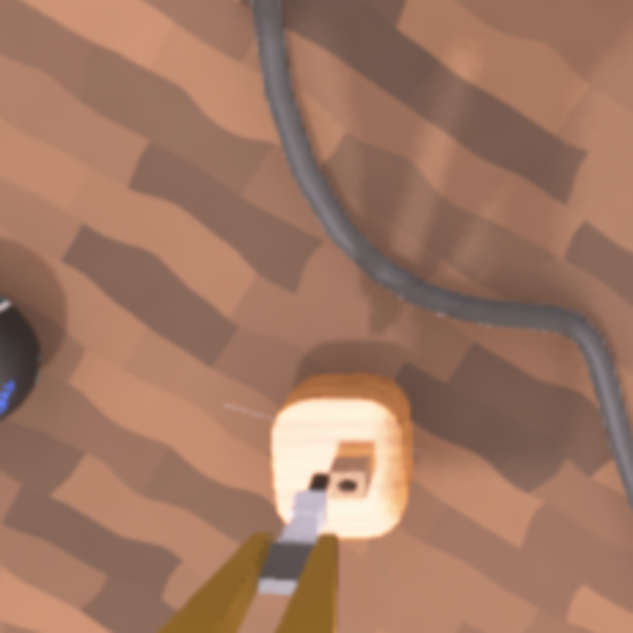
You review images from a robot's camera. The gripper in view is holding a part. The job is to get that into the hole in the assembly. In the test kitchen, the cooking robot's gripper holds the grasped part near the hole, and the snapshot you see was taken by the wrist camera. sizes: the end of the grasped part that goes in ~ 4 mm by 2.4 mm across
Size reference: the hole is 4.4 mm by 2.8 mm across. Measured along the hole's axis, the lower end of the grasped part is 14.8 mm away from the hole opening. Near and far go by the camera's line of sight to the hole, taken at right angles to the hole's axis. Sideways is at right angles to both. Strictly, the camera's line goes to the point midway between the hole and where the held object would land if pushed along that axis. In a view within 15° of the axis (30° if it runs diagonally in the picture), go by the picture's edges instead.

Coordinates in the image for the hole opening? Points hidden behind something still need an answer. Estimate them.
(347, 485)

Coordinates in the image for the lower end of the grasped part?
(321, 477)

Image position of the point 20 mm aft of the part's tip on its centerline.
(303, 529)

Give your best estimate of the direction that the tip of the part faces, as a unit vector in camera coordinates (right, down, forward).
[0.00, -0.35, 0.94]

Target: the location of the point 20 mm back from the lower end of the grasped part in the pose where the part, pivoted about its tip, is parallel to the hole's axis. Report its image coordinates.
(302, 521)

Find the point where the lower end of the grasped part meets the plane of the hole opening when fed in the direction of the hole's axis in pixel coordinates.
(333, 449)

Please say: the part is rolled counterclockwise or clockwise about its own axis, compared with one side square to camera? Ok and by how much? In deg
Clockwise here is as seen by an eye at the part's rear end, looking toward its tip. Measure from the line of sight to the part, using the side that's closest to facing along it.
Unclear from this view: somewhere between 6° clockwise and 32° counterclockwise. I'd look again from closer, or from another side.

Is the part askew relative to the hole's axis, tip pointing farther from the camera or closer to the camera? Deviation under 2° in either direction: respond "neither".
closer

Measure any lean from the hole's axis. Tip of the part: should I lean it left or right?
Right.

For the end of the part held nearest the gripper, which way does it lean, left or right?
right

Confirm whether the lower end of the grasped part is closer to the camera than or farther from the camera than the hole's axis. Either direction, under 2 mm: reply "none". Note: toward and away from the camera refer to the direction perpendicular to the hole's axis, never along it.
closer

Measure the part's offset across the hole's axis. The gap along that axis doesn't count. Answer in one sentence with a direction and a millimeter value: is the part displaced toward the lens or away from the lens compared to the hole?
It is displaced 6.8 mm toward the lens.

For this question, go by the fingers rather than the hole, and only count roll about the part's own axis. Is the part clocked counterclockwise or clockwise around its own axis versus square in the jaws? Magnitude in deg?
Hard to tell from this view: probably between 9° clockwise and 29° counterclockwise. I'd look again from closer, or from another side.

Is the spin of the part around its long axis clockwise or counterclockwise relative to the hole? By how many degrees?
Unclear from this view: somewhere between 29° clockwise and 10° counterclockwise. A closer look or another angle would help.

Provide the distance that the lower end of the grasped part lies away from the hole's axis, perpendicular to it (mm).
8.8
